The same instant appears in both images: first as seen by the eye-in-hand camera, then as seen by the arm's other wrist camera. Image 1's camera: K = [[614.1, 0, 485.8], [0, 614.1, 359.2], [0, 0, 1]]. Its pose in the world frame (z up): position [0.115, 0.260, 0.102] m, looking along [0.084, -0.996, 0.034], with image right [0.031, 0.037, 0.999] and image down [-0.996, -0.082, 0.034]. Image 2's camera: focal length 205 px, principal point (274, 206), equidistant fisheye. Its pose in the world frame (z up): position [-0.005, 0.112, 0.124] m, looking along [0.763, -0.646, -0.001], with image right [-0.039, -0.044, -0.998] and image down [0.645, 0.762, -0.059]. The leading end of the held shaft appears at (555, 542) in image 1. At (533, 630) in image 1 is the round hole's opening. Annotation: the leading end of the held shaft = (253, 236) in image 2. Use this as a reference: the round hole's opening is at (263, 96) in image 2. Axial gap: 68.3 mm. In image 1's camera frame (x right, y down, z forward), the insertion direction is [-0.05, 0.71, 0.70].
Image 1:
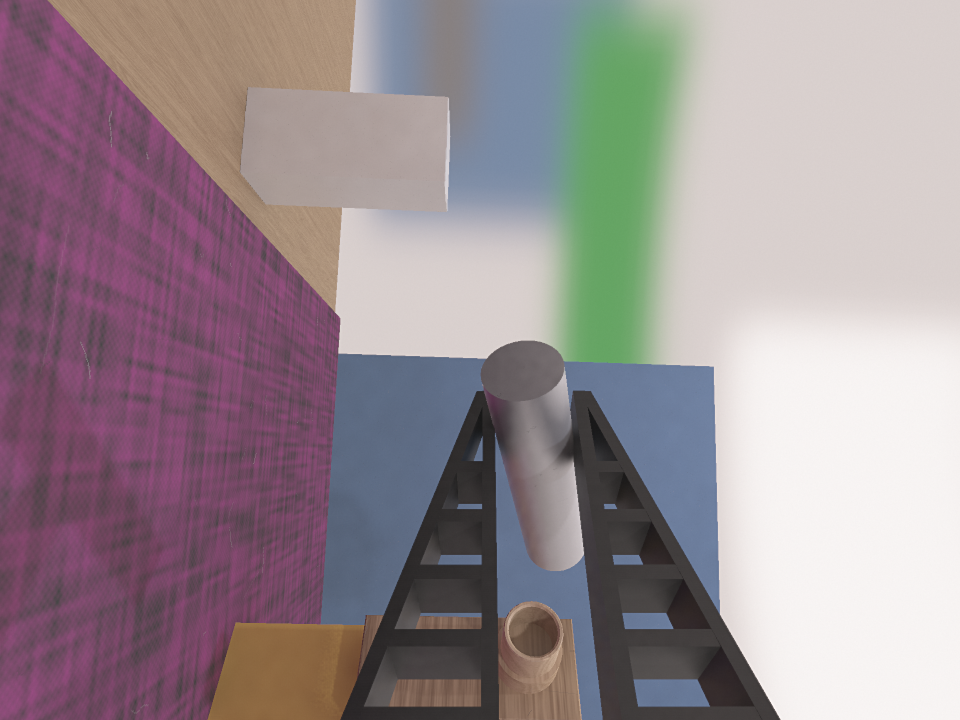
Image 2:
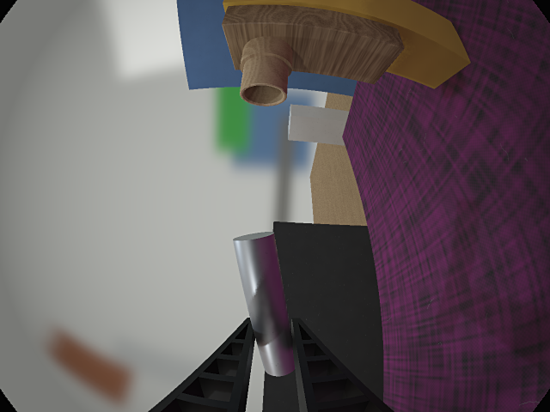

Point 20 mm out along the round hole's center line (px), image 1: (539, 608)
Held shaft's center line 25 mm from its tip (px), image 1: (547, 498)
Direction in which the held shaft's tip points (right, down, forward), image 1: [0.17, 0.70, 0.69]
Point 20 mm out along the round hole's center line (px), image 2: (260, 132)
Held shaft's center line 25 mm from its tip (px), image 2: (262, 286)
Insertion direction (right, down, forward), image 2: [0.06, -1.00, -0.01]
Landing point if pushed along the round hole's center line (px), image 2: (263, 96)
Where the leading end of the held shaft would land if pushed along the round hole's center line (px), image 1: (533, 630)

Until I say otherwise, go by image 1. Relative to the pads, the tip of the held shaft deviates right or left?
Right

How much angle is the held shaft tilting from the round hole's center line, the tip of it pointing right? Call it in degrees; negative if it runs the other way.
12

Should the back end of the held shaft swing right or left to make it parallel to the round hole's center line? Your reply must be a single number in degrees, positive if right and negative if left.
12
